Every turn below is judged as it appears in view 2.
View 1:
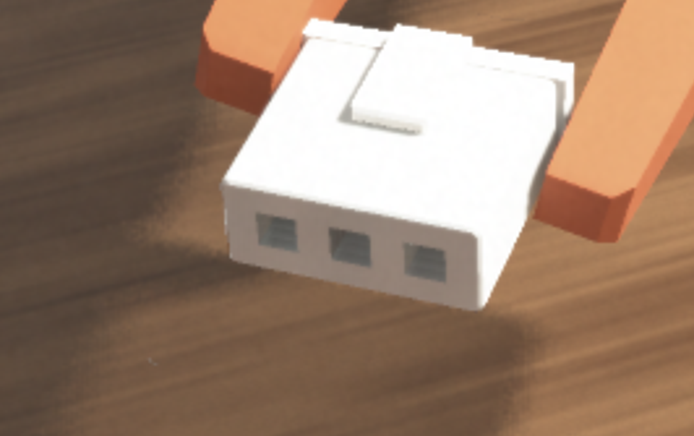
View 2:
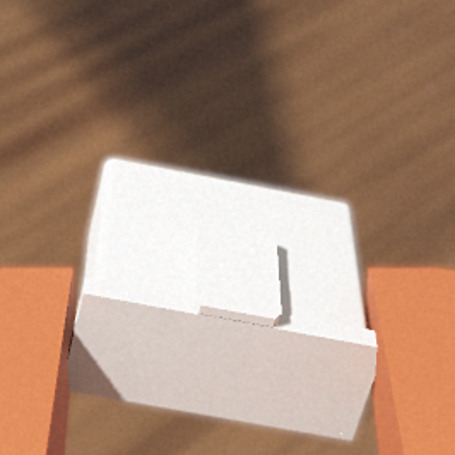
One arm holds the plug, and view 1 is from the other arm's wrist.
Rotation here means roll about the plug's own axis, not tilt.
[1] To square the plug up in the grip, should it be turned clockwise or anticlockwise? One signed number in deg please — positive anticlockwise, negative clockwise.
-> 12.7
